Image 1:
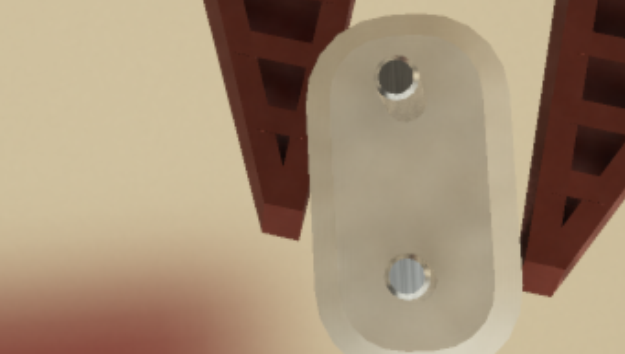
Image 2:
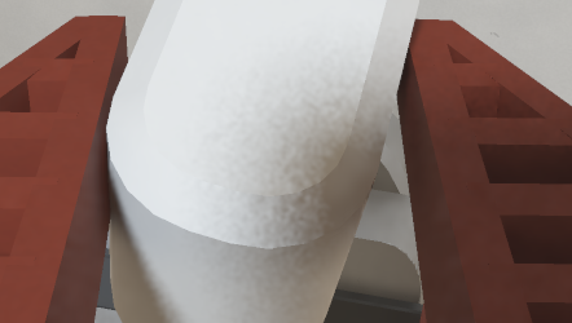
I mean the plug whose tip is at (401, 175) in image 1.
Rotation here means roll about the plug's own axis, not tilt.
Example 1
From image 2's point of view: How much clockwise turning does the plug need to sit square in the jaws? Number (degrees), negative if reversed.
-15
